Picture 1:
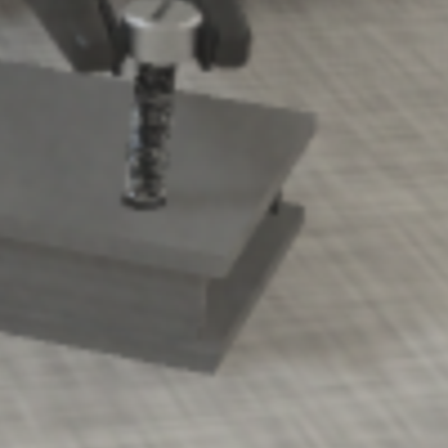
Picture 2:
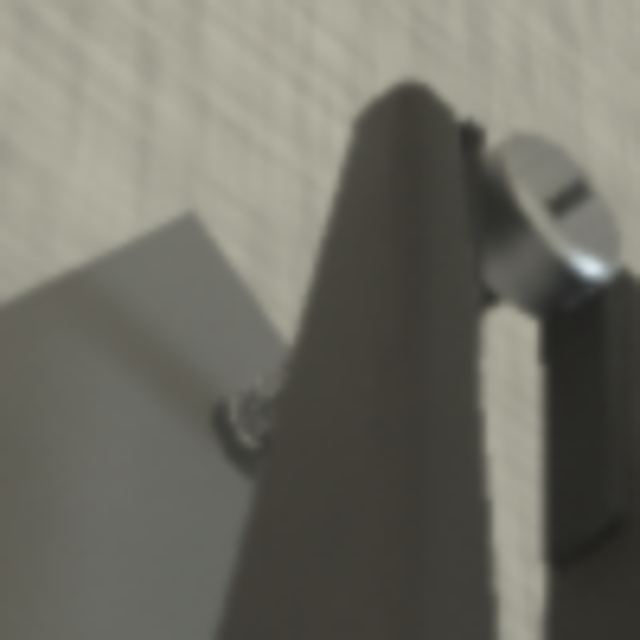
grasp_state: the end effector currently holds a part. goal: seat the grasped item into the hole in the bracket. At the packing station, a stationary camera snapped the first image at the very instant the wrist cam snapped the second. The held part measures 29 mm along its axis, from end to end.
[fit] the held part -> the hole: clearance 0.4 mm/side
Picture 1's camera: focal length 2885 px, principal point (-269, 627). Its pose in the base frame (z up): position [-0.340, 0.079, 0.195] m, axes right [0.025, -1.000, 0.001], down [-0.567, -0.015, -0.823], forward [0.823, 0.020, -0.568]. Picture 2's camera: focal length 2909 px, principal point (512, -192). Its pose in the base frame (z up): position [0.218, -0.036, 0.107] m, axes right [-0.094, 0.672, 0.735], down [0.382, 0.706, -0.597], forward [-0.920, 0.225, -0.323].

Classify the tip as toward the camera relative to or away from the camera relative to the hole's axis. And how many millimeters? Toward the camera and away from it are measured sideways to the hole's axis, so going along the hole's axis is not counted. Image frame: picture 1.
0 mm
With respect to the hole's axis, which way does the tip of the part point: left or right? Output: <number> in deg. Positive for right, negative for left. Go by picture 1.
0
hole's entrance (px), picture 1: (143, 200)
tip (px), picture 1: (144, 192)
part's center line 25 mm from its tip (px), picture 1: (159, 35)
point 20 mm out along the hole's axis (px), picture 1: (154, 75)
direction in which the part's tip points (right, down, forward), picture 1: [-0.01, 0.82, 0.57]
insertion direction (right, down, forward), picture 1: [0.00, 0.82, 0.57]
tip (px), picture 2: (259, 432)
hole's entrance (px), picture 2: (247, 442)
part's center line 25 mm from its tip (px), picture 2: (526, 230)
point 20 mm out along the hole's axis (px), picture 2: (459, 283)
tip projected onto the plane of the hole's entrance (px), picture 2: (246, 441)
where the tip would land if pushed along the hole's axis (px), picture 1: (143, 200)
